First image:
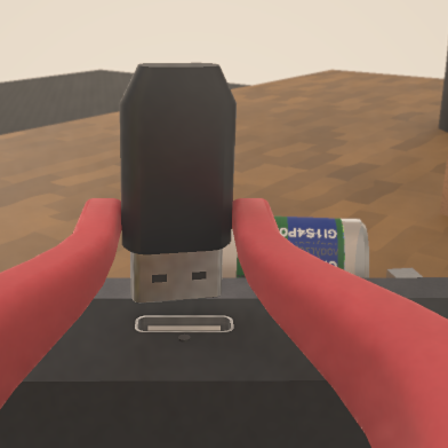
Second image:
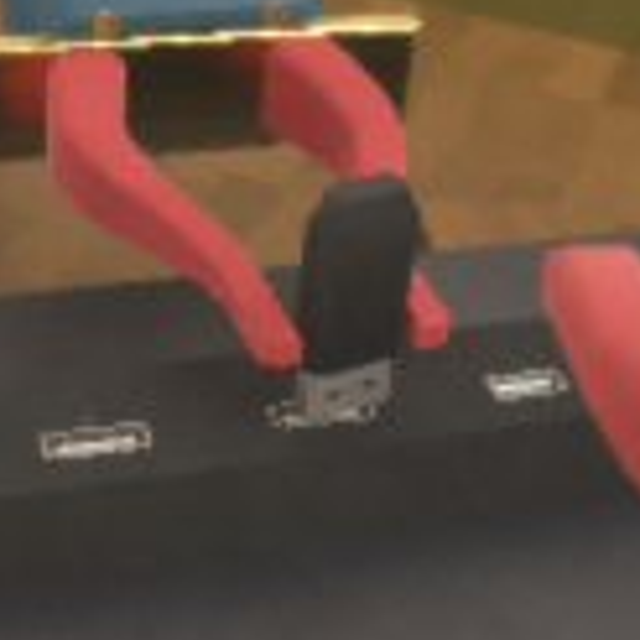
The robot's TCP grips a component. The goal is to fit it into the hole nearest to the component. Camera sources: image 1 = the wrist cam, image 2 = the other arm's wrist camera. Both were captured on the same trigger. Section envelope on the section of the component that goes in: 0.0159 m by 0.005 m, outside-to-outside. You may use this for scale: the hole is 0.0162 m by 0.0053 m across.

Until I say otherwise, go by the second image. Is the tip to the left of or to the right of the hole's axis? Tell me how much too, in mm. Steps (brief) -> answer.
Tip at [339, 403], hole at [321, 411]
Gap along the axis ≈ 4.0 mm
Pushed straight in, it lands at [336, 423]
Its miss has a component of 17.4 px to the right
Scale that way ≈ 6.21 px/mm
Offset = 17.4 / 6.21 = 2.8 mm
=> 2.8 mm right

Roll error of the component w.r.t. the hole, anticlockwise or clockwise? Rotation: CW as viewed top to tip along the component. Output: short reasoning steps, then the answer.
Across its tip, its midline runs from [297, 416] to [381, 391]
Matched to the hole, that would run from [293, 410] to [385, 397]
So it's rolled about 12° anticlockwise
=> Anticlockwise

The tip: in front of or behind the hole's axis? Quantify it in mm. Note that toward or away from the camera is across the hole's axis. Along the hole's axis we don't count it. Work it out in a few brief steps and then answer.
The second image: tip at [339, 403], hole at [321, 411]
The first image: tip at [176, 294], hole at [184, 324]
Let g be the gap along the axis, d the offset away from the second image's camera, and s the offset to the right in the second image
s ≈ 2.8 mm
In the second image it looks 1.7 mm out along the axis: 0.81 g + 0.59 d = 1.7
In the first image it looks 5.1 mm out along the axis: 0.89 g - 0.42 d + 0.2 s = 5.1
Solving: g = 3.9 mm, d = -2.5 mm
=> 2.5 mm in front

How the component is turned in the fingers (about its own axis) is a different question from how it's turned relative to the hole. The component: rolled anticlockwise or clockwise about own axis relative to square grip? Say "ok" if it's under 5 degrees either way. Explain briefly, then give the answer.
Across its tip, its midline runs from [297, 416] to [381, 391]
Square in the fingers, that would run from [293, 410] to [385, 397]
So it's rolled about 12° anticlockwise
=> Anticlockwise

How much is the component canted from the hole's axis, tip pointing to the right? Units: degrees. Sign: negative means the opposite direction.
1

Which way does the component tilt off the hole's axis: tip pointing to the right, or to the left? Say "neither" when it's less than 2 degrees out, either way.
neither

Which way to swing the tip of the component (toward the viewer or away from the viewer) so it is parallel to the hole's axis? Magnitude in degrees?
0 degrees
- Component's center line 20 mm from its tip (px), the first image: [177, 186]
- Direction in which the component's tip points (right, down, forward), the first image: [-0.02, 0.94, 0.34]
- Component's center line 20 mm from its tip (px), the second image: [353, 298]
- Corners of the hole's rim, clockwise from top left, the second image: [268, 408], [361, 396], [373, 415], [279, 427]
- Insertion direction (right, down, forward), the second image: [-0.10, 0.82, 0.56]
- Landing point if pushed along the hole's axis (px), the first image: [176, 315]

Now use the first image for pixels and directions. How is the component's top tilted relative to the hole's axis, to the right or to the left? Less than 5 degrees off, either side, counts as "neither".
neither

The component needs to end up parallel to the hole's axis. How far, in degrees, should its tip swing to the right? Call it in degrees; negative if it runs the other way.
1
